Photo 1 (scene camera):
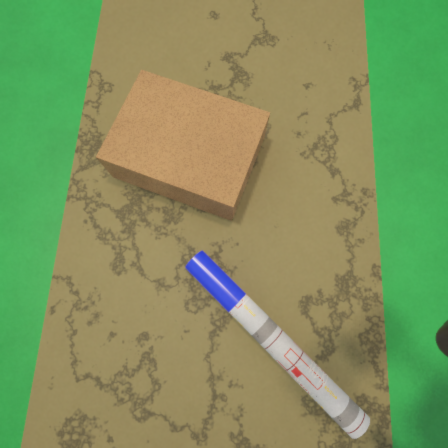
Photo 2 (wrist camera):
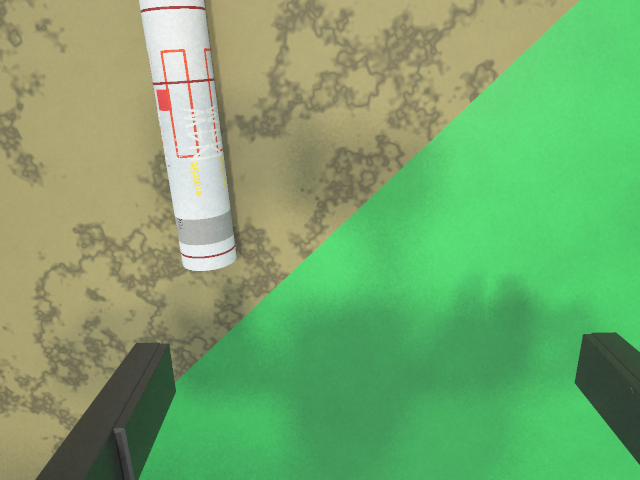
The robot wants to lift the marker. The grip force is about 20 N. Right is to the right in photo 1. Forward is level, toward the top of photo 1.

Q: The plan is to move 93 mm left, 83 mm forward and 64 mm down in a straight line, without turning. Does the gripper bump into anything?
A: Yes
